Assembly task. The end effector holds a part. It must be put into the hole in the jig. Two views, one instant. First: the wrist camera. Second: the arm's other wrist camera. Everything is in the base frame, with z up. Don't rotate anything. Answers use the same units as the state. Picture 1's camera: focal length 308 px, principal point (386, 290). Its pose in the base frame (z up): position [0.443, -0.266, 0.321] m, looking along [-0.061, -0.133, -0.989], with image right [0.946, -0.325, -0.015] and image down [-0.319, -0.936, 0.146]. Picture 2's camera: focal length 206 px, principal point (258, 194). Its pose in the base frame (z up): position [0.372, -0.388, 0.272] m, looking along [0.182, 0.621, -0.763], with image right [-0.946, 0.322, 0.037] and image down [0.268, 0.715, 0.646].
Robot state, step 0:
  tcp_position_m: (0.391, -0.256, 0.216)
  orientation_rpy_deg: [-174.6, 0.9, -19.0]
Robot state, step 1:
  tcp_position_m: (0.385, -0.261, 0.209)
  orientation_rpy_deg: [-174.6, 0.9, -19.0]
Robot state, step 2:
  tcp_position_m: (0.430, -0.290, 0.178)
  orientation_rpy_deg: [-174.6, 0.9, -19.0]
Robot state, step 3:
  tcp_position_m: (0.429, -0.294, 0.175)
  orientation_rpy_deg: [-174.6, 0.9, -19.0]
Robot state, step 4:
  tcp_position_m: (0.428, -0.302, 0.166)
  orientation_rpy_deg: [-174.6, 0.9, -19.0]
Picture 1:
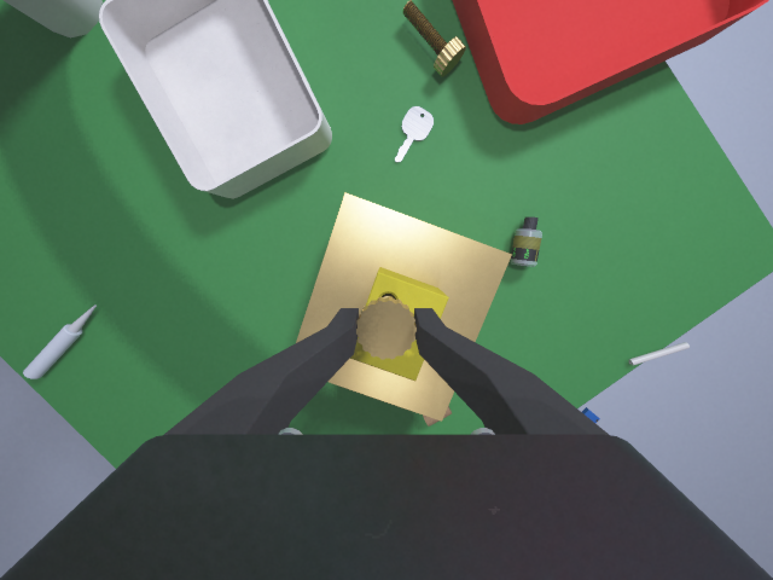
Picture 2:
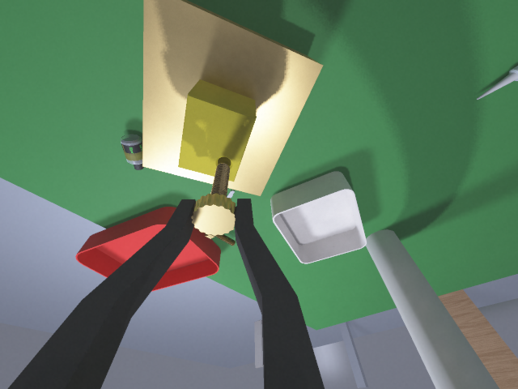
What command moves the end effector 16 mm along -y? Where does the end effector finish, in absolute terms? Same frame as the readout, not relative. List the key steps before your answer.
Now at (0.428, -0.302, 0.166)
Move by (0.000, -0.016, 0.000)
x: 0.428 + 0.000 = 0.428
y: -0.302 - 0.016 = -0.318
z: 0.166 + 0.000 = 0.166
So: (0.428, -0.318, 0.166)
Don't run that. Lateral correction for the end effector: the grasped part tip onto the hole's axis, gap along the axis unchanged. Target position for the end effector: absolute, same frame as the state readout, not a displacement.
(0.428, -0.302, 0.166)
